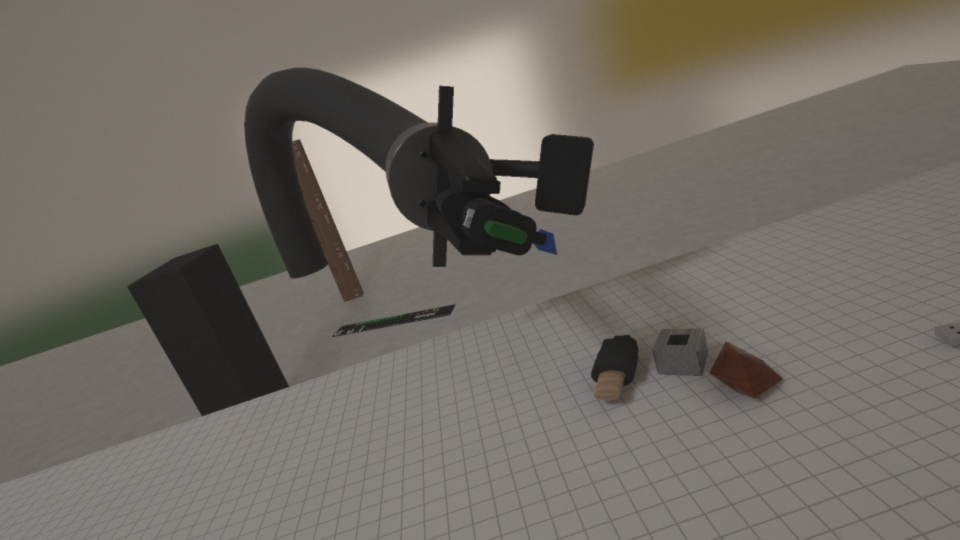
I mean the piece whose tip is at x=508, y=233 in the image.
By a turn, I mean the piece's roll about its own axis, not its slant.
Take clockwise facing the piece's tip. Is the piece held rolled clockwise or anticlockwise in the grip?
clockwise
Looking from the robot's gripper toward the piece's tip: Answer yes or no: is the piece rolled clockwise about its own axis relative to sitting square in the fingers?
no
